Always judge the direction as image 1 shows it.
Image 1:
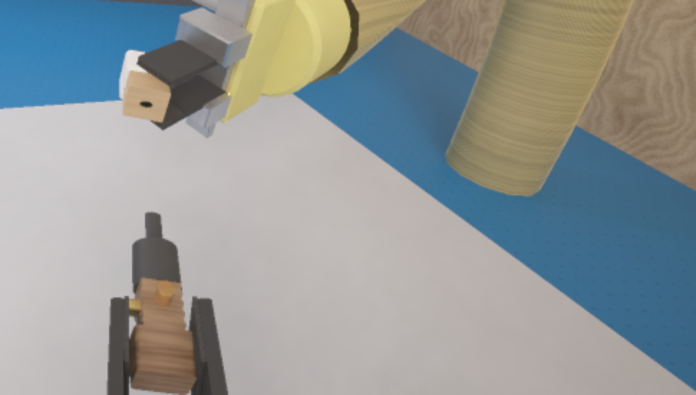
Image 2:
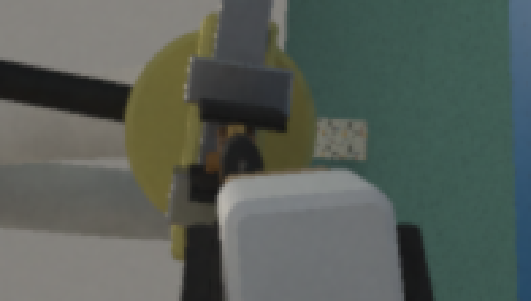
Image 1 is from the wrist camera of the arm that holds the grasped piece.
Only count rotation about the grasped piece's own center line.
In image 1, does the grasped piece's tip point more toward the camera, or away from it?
Away
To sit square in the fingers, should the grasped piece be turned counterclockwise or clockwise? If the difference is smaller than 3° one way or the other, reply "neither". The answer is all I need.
Counterclockwise
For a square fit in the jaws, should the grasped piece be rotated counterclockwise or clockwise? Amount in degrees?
12° counterclockwise
